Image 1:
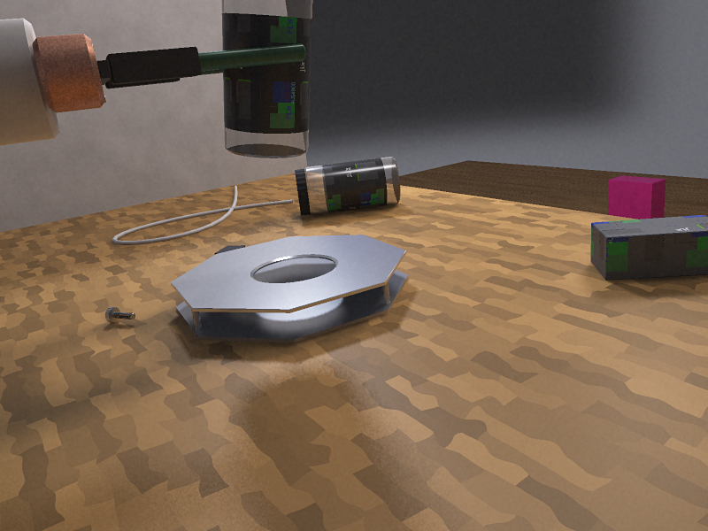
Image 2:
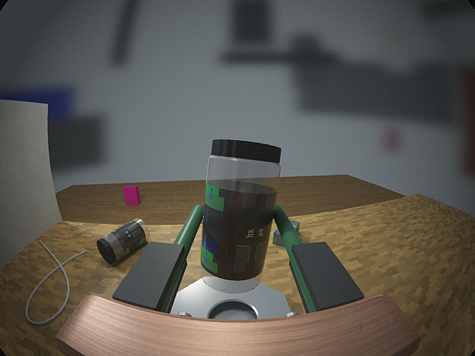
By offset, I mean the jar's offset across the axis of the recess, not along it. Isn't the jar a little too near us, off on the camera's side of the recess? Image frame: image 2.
Yes

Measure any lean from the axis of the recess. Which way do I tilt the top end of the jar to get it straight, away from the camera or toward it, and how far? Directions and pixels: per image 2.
Toward the camera, 7 degrees

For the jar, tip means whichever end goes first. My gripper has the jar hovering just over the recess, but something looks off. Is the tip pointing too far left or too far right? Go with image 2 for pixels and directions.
Too far left.
